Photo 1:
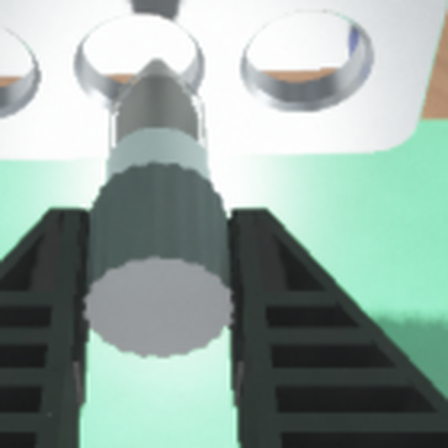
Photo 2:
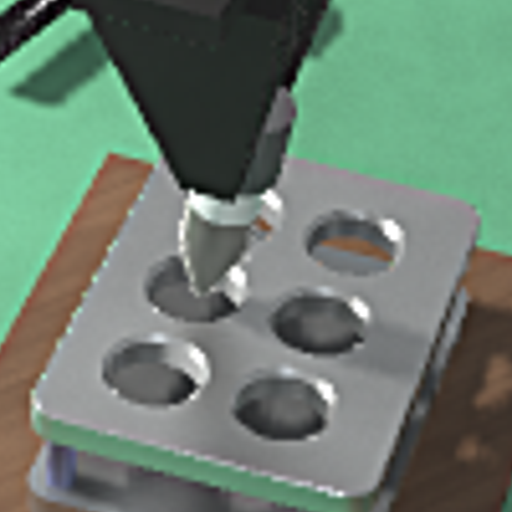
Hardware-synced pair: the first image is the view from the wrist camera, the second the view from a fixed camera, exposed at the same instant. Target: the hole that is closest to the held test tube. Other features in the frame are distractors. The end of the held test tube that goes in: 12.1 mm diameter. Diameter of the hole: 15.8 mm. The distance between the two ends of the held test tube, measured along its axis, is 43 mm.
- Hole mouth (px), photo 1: (139, 68)
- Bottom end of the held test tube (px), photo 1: (157, 66)
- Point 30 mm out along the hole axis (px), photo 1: (136, 241)
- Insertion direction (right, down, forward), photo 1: [0.00, -0.79, 0.61]
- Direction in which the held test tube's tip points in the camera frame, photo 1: [-0.01, -0.71, 0.71]
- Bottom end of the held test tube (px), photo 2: (202, 291)
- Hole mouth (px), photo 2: (195, 287)
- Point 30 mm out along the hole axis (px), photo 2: (208, 151)
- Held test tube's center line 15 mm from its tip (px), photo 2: (218, 228)
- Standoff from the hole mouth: 2 mm
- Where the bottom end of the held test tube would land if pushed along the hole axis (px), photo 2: (201, 299)
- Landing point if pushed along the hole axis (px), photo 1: (157, 57)
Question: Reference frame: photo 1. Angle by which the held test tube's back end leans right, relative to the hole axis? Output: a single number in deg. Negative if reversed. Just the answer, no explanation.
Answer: 0.2
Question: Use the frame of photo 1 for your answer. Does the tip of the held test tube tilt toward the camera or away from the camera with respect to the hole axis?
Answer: Away
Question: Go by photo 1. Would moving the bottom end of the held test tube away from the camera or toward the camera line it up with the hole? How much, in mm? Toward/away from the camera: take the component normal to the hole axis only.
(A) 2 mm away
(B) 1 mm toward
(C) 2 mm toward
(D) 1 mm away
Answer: A
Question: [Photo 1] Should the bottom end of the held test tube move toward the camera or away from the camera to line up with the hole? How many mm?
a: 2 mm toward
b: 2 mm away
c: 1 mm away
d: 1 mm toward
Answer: b
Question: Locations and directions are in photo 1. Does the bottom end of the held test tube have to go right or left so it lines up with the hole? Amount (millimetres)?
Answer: Left, 2 mm
